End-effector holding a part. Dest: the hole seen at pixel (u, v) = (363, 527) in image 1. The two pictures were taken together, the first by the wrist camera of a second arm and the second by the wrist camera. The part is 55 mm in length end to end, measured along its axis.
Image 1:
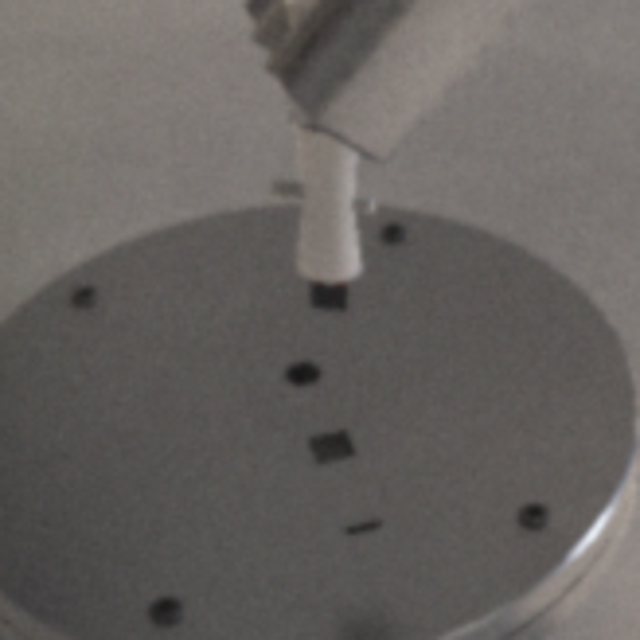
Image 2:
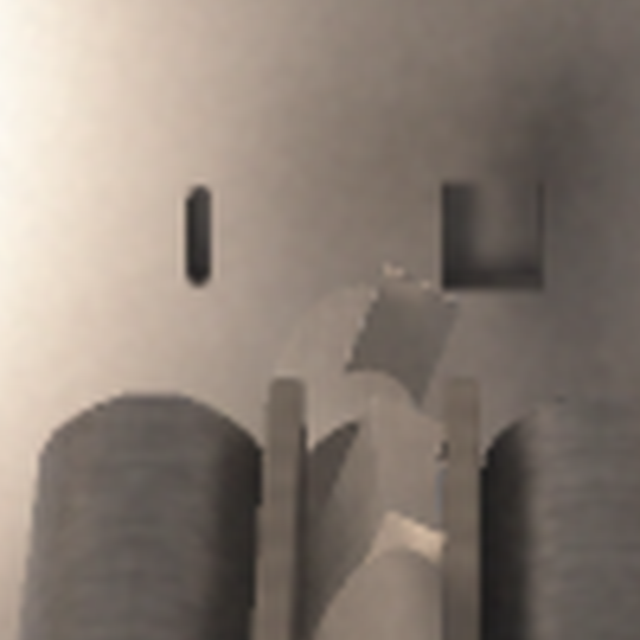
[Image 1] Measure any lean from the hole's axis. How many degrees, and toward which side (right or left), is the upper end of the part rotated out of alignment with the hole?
4.5° to the right
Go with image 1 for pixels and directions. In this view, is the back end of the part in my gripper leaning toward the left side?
No
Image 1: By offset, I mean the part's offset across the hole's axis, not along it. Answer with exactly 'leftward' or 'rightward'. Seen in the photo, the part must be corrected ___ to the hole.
rightward
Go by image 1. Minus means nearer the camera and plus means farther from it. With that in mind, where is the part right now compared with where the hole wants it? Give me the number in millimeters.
+8.8 mm
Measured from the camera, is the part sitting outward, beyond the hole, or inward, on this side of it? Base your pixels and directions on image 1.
Outward
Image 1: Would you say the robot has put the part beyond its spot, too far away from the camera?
Yes
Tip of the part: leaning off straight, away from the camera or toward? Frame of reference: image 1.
Toward
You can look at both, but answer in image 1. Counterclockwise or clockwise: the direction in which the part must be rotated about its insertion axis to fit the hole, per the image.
counterclockwise
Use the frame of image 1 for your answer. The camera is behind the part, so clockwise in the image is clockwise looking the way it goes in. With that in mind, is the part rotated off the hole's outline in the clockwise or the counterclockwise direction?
It's rotated off in the clockwise direction.
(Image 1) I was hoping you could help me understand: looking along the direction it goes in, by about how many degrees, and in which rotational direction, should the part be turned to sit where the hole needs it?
24.0° counterclockwise
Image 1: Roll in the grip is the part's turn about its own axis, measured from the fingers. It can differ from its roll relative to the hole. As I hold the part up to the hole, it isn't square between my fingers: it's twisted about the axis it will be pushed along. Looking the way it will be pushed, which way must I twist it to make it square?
Counterclockwise
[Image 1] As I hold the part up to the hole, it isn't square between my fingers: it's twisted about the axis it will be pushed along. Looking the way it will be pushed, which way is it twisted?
Clockwise
